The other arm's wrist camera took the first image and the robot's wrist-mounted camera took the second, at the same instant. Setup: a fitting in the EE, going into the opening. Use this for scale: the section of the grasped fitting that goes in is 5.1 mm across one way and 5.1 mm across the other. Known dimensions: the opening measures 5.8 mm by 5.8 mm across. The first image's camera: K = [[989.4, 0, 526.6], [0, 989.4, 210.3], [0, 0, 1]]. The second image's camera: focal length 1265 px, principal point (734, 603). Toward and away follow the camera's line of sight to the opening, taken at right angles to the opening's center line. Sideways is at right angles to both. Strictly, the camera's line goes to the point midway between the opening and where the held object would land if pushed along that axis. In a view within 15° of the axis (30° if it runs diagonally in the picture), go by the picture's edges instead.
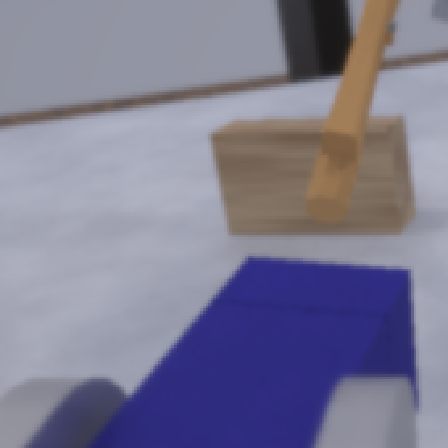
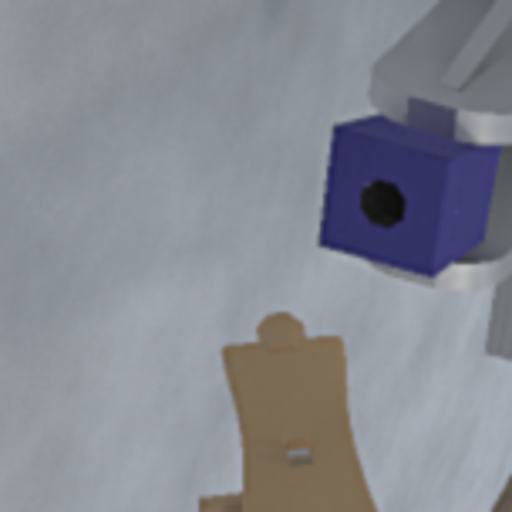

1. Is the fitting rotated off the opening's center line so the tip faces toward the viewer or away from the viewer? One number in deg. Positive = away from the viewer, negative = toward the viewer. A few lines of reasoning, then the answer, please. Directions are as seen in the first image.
Tip at (325, 210)
30 mm back along its center line: (369, 47)
If it were straight, that would be at (393, 121)
The difference has a component of 56.0 px toward the viewer
At about 6.23 px/mm, that's 56.0 / 6.23 = 9.0 mm
Its tail end leans asin(9.0 / 30) = 17° that way, so its tip points away from the viewer
Answer: 17
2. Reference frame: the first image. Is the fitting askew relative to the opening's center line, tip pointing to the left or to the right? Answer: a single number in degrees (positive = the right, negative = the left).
16
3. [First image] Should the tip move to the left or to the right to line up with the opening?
right
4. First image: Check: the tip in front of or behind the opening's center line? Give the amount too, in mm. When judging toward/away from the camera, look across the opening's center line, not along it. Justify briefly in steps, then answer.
The first image: tip at (325, 210), opening at (337, 331)
The second image: tip at (281, 333), opening at (383, 204)
Let g be the gap along the axis, d the offset away from the first image's camera, and s the offset to the right in the first image
s ≈ -8.3 mm
In the first image it looks 11.9 mm out along the axis: 0.62 g - 0.78 d - 0.05 s = 11.9
In the second image it looks 16.7 mm out along the axis: 0.32 g + 0.94 d - 0.07 s = 16.7
Solving: g = 28.1 mm, d = 7.6 mm
Answer: behind, 7.6 mm
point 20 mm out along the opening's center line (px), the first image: (395, 234)
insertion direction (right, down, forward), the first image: [-0.16, 0.44, -0.89]
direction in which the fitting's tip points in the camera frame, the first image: [-0.08, 0.77, -0.64]
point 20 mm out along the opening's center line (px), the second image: (331, 228)
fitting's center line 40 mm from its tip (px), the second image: (308, 506)
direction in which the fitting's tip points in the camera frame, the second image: [-0.34, -0.54, 0.77]
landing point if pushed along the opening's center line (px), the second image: (358, 285)
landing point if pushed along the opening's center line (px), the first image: (228, 335)
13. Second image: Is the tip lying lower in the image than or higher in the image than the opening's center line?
lower
